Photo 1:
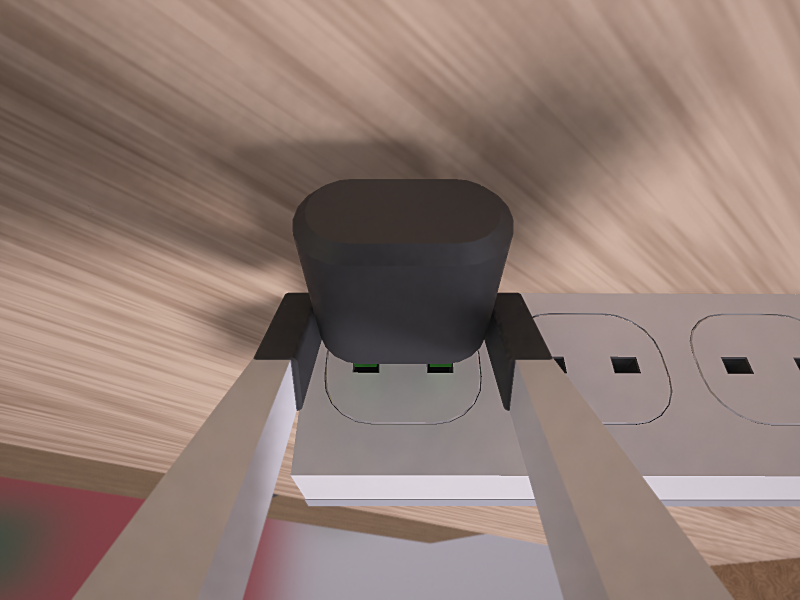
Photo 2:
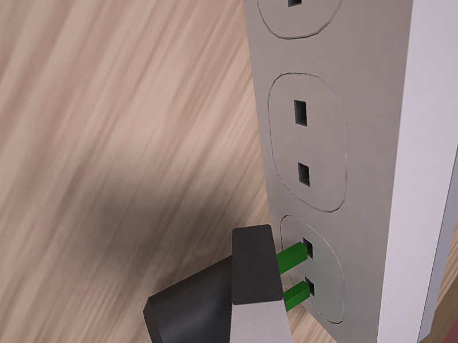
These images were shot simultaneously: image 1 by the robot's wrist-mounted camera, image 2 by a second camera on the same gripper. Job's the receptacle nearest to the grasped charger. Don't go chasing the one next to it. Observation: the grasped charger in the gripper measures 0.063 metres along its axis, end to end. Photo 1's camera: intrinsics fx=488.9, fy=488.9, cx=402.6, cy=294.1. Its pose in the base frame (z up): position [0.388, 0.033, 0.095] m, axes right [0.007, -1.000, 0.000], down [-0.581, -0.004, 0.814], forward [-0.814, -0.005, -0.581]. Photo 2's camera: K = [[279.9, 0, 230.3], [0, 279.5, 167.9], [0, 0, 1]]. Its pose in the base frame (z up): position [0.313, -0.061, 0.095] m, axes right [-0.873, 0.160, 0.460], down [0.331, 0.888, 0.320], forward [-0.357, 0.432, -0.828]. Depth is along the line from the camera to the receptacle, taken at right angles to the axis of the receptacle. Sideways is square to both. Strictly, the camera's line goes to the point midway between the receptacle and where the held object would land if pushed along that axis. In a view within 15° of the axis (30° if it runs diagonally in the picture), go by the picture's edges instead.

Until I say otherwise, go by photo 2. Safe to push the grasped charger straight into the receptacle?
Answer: Yes. It's lined up and straight, so slide it straight in.
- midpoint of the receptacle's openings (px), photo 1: (403, 364)
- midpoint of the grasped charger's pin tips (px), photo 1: (403, 361)
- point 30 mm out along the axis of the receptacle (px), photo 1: (403, 308)
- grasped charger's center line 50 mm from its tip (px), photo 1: (403, 252)
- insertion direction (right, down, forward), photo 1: [-0.01, 0.58, 0.81]
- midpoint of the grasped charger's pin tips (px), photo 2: (306, 269)
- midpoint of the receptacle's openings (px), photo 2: (308, 268)
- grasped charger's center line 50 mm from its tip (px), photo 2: (196, 335)
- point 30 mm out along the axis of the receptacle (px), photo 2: (247, 304)
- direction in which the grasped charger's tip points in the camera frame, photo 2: [0.87, -0.34, 0.35]
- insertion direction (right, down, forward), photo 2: [0.87, -0.33, 0.36]
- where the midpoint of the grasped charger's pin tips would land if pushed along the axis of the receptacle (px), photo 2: (308, 268)
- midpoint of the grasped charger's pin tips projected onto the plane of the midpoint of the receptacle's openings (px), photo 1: (403, 363)
